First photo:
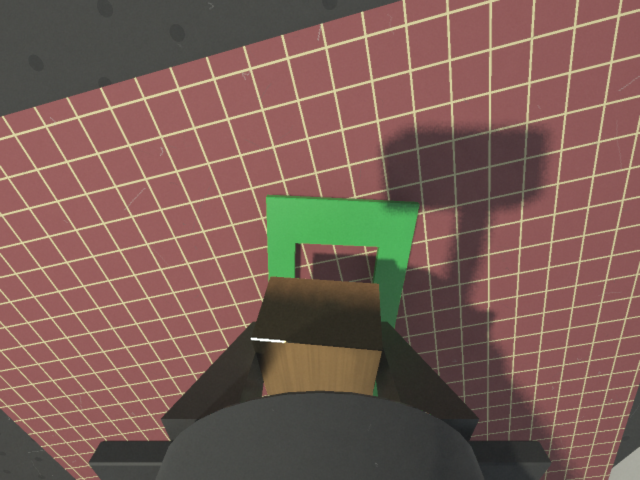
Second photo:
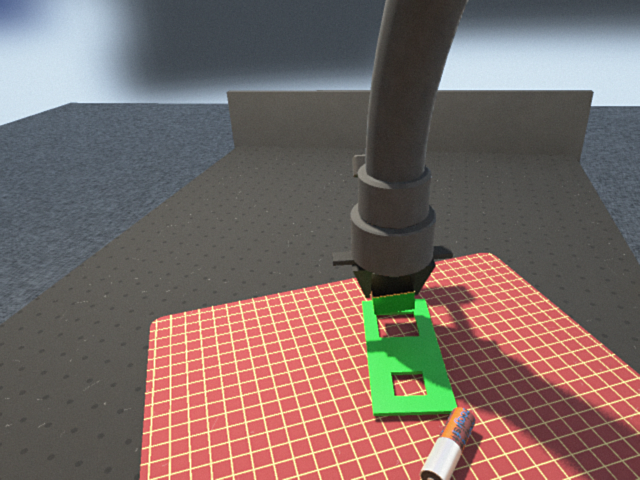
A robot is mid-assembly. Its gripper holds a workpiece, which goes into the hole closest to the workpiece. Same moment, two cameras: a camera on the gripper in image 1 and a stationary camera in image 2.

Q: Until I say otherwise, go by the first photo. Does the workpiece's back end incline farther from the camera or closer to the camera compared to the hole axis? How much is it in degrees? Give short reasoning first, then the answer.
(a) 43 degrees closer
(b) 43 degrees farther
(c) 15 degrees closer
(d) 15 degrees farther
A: If it were straight, the workpiece would be seen about 39° from end-on
It's seen about 54° from end-on
Its back end leans 54 - 39 = 15° farther from the camera, so its leading end points closer to the camera
Answer: d
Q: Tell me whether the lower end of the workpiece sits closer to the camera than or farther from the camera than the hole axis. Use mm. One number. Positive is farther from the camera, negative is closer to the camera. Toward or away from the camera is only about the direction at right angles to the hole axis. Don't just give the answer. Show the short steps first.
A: The first photo: leading end at [324, 312], hole at [334, 280]
The second photo: leading end at [391, 296], hole at [397, 323]
Let g be the gap along the axis, d the offset away from the first photo's camera, and s the offset to the right in the first photo
s ≈ -5.7 mm
In the first photo it looks 13.7 mm out along the axis: 0.55 g + 0.83 d + 0.03 s = 13.7
In the second photo it looks 28.7 mm out along the axis: 0.78 g - 0.6 d + 0.15 s = 28.7
Solving: g = 33.6 mm, d = -5.6 mm
Answer: -5.6
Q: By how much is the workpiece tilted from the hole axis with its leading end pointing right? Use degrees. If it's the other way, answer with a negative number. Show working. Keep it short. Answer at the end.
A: Leading end at [324, 312]
20 mm back along its center line: [319, 354]
If it were straight, that would be at [324, 346]
The difference has a component of 6.0 px left
At about 2.59 px/mm, that's 6.0 / 2.59 = 2.3 mm
Its back end leans asin(2.3 / 20) = 7° that way, so its leading end points right
Answer: 7
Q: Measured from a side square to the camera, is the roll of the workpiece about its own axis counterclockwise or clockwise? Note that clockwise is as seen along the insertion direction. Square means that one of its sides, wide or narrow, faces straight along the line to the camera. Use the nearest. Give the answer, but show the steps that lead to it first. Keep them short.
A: Across its leading end, its midline runs from [276, 308] to [373, 316]
Square to the camera, that would run from [276, 306] to [372, 318]
So it's rolled about 4° counterclockwise
Answer: counterclockwise
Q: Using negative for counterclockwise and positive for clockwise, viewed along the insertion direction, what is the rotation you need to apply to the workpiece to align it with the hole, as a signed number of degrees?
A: +3°
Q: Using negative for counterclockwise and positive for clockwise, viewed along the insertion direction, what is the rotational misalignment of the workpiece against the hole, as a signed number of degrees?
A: -3°
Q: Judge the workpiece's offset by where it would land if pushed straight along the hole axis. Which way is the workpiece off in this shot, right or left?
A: It's off to the left.
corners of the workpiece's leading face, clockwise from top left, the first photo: [270, 275], [378, 283], [368, 343], [281, 335]
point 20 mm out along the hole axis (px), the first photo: [335, 303]
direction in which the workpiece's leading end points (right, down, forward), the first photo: [0.10, -0.64, 0.76]
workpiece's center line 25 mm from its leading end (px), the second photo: [390, 281]
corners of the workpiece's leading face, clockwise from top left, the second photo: [369, 284], [407, 279], [415, 309], [374, 315]
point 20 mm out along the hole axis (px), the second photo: [397, 309]
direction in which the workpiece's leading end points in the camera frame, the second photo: [0.14, 0.73, 0.67]
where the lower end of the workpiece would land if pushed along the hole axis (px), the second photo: [390, 321]
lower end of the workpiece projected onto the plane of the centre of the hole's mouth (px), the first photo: [323, 272]
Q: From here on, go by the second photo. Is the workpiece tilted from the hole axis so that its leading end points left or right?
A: right
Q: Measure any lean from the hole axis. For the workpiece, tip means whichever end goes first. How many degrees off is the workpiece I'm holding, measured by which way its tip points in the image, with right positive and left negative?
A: 3°
